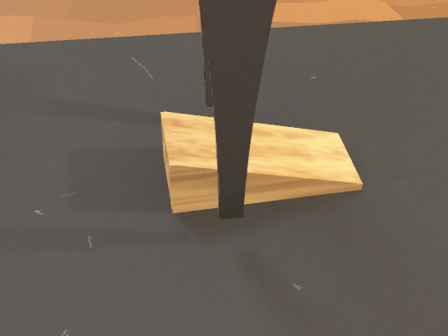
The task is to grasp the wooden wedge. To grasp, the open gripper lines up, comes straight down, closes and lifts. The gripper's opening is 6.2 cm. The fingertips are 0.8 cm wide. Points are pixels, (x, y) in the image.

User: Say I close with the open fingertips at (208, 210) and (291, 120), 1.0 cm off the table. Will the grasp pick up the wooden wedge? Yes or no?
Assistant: No
